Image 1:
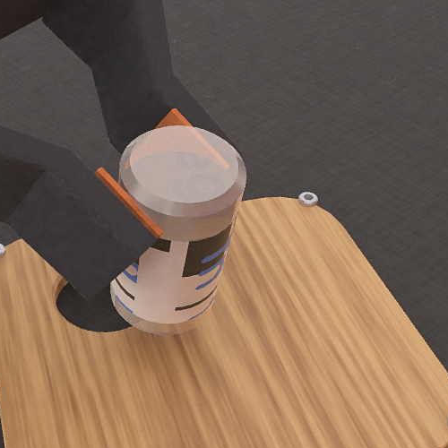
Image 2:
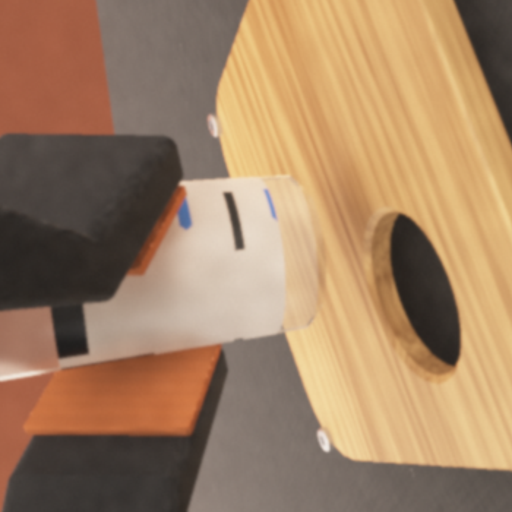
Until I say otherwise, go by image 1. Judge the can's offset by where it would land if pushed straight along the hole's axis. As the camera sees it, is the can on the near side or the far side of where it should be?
the near side
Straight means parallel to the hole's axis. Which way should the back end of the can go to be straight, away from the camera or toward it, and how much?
Away from the camera, 9 degrees.
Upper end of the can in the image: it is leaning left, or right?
right
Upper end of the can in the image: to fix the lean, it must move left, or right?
left
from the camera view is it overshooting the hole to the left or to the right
to the right
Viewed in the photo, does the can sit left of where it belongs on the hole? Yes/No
No
